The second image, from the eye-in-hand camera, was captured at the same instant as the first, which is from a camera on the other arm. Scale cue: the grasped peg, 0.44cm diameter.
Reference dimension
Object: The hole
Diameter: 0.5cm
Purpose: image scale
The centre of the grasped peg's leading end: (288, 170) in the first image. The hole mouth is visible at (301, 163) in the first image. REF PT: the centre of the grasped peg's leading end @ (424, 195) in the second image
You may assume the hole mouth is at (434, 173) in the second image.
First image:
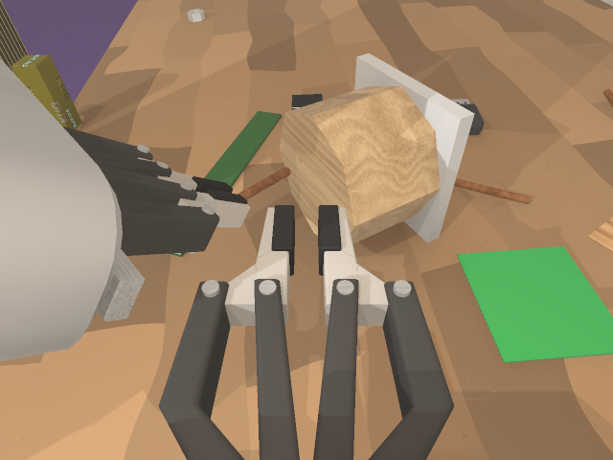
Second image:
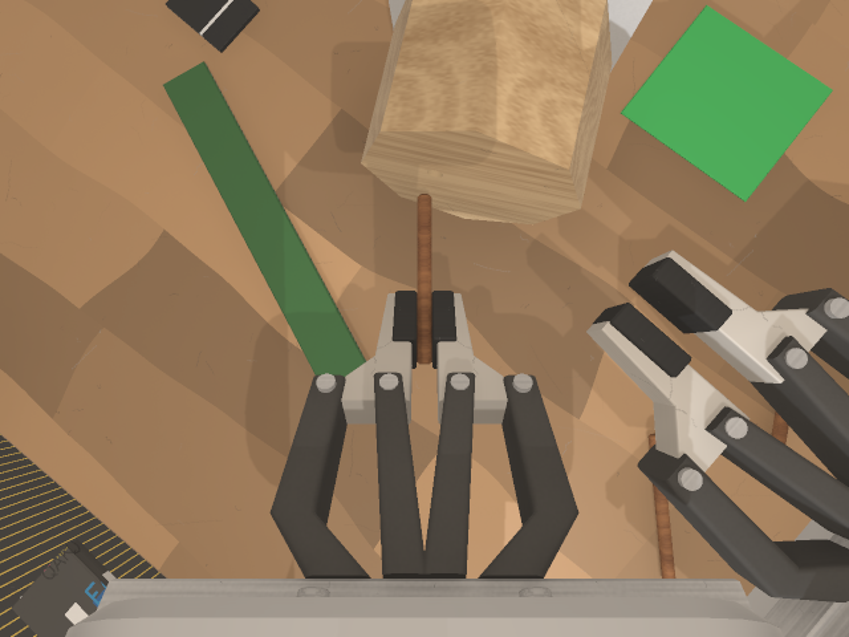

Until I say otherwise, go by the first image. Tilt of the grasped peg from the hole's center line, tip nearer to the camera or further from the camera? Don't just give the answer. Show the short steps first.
If it were straight, the grasped peg would be seen about 70° from end-on
It's seen about 60° from end-on
Its rear end leans 70 - 60 = 10° nearer to the camera, so its tip points further from the camera
Answer: further

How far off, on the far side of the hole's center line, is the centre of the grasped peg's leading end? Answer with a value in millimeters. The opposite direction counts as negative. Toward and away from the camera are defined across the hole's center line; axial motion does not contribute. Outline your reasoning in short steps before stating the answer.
The first image: tip at (288, 170), hole at (301, 163)
The second image: tip at (424, 195), hole at (434, 173)
Let g be the gap along the axis, d the offset away from the first image's camera, and s the offset downward in the first image
s ≈ 1.0 mm
In the first image it looks 7.1 mm out along the axis: 0.93 g + 0.37 d = 7.1
In the second image it looks -1.6 mm across the axis (right is positive): -0.69 d + 0.72 s = -1.6
Solving: g = 6.3 mm, d = 3.4 mm
Answer: +3.4

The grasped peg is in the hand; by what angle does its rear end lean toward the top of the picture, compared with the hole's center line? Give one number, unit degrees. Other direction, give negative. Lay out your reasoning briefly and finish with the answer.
Tip at (288, 170)
20 mm back along its center line: (255, 189)
If it were straight, that would be at (250, 184)
The difference has a component of 6.3 px toward the bottom of the picture
At about 2.17 px/mm, that's 6.3 / 2.17 = 2.9 mm
Its rear end leans asin(2.9 / 20) = 8° that way, so its tip points toward the top of the picture
Answer: -8
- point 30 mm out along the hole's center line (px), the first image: (244, 184)
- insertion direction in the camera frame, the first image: [0.87, -0.37, 0.33]
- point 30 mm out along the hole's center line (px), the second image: (412, 269)
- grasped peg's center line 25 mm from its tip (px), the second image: (424, 275)
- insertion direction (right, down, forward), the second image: [0.23, -0.97, 0.06]
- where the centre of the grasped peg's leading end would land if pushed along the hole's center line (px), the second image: (429, 176)
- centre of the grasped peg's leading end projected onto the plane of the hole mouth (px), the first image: (299, 166)

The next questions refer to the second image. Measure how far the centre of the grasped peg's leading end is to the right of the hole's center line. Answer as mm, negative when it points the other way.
-1.5

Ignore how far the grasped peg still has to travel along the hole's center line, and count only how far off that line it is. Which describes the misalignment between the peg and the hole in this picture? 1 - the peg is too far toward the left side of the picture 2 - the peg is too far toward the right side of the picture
1
